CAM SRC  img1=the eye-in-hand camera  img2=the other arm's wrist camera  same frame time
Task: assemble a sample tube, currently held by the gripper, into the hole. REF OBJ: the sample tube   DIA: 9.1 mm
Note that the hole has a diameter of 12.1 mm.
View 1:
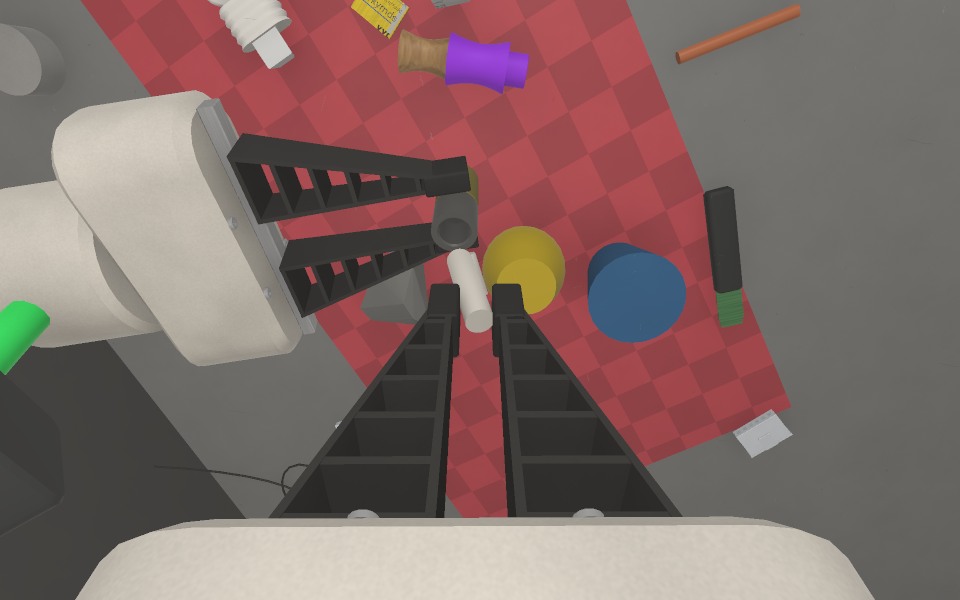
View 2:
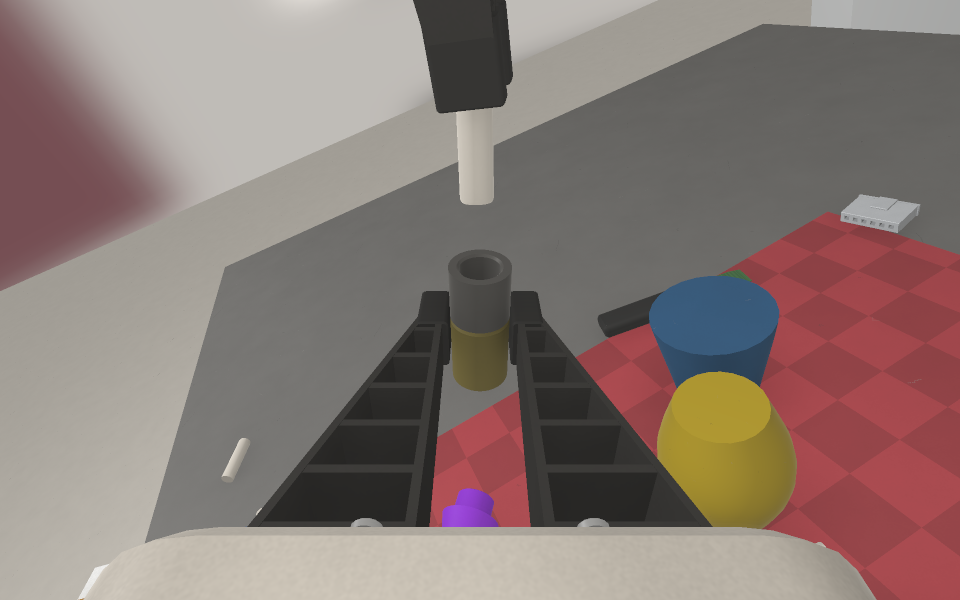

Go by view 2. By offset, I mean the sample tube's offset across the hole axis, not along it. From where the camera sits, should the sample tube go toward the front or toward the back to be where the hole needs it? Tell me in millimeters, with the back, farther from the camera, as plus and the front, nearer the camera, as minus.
-2.6 mm
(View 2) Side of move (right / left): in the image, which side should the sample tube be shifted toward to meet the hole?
Right
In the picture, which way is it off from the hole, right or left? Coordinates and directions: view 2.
left
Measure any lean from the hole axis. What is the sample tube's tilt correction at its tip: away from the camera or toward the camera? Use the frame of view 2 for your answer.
The tip needs 13° away from the camera.
